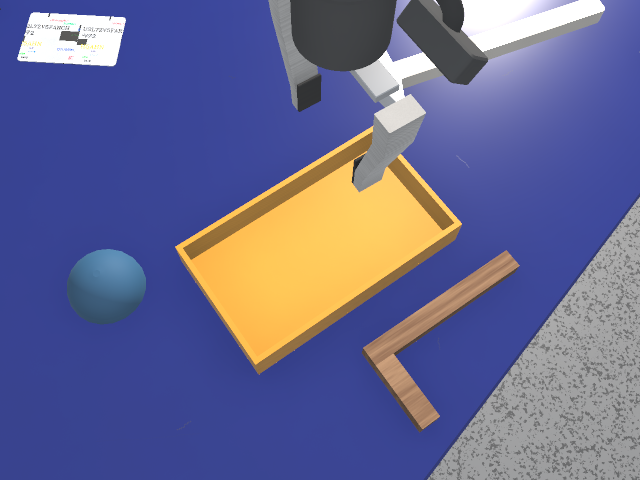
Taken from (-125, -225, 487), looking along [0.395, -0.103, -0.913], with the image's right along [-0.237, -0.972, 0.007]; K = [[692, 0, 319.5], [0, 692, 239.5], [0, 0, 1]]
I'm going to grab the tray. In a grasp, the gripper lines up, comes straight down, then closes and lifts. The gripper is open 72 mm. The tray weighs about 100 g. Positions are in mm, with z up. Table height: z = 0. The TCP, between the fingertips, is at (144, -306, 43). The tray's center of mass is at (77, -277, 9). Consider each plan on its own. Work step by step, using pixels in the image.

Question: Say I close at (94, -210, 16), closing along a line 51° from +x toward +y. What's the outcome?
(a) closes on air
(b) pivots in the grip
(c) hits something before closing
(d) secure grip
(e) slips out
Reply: Open fingertips: (184, 222) and (269, 261)
Their height above the table: 16 mm
Way in: clear.
The fingers overlap it by 13 mm from their tips.
Width at the pads: 13 mm
Once gripped, the pads press on it head-on.
Weight: about 100 g
Center of mass: (319, 246), 80 mm horizontally from the middle of where it's gripped
The pads can hold that.
Answer: d

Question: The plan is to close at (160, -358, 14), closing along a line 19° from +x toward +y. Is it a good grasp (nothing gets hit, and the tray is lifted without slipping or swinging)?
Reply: Open fingertips: (367, 99) and (419, 163)
Their height above the table: 14 mm
Way in: clear.
Between the pads: nothing. They close 3 mm to the side of it.
Answer: No

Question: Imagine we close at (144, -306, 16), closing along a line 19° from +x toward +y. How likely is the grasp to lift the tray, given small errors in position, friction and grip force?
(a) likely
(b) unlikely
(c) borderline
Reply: Open fingertips: (310, 126) and (360, 193)
Their height above the table: 16 mm
Way in: clear.
The fingers overlap it by 13 mm from their tips.
Width at the pads: 4 mm
Once gripped, the pads press on it head-on.
Weight: about 100 g
Center of mass: (319, 246), 73 mm horizontally from the middle of where it's gripped
The pads can hold that.
Answer: a

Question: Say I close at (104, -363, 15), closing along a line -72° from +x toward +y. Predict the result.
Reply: Open fingertips: (379, 209) and (455, 166)
Their height above the table: 15 mm
Way in: clear.
The fingers overlap it by 14 mm from their tips.
Width at the pads: 4 mm
Once gripped, the pads press on it head-on.
Weight: about 100 g
Center of mass: (319, 246), 89 mm horizontally from the middle of where it's gripped
The pads can hold that.
Answer: It's held firmly, and lifts cleanly.

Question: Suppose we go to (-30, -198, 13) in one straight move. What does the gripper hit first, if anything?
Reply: Path of the gripper's tip: (335, 140) to (243, 409)
Height above the table: 43 mm to 13 mm
After 99 mm, a finger hits the tray at (337, 302).
Answer: The tray
